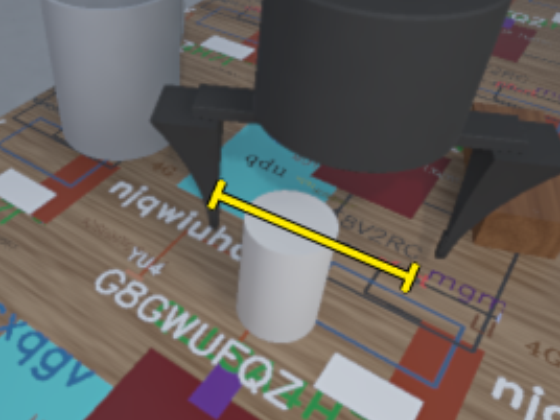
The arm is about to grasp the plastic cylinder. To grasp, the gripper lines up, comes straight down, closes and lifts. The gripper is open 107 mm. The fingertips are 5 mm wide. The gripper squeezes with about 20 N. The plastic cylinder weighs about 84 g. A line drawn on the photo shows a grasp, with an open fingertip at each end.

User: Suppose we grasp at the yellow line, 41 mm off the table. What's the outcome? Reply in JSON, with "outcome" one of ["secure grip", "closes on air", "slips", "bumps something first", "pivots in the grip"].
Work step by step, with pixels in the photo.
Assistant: Open fingertips: (216, 194) and (410, 277)
Way in: clear.
The fingers overlap it by 25 mm from their tips.
They meet a corner or a slope.
That's too steep for friction to hold.
Answer: {"outcome": "slips"}
